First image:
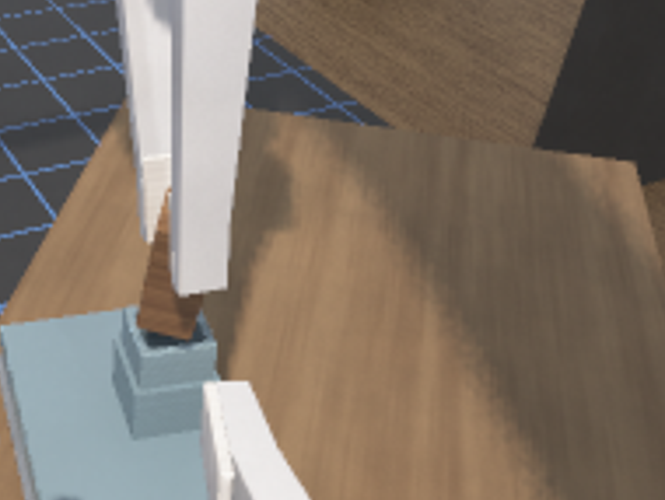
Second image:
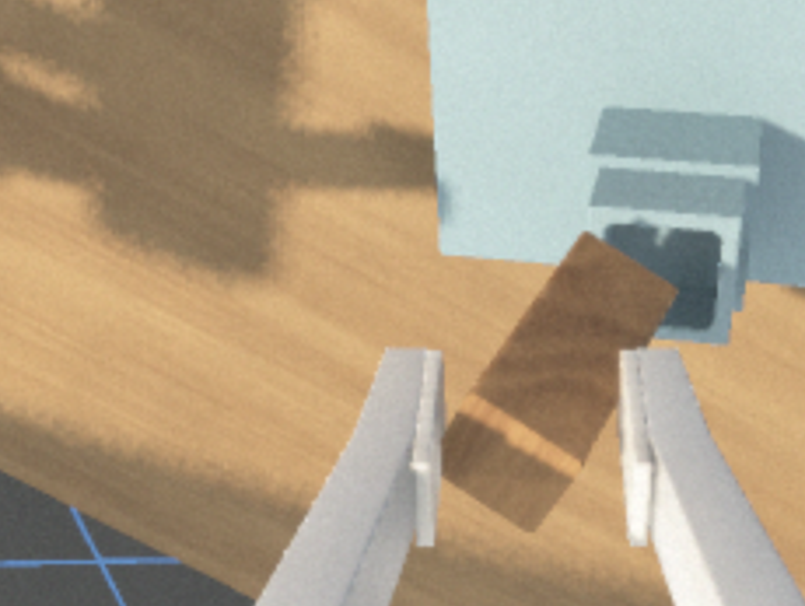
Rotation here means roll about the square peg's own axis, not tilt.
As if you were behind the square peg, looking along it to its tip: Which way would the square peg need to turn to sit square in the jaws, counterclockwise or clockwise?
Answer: counterclockwise
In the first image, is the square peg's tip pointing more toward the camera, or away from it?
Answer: away
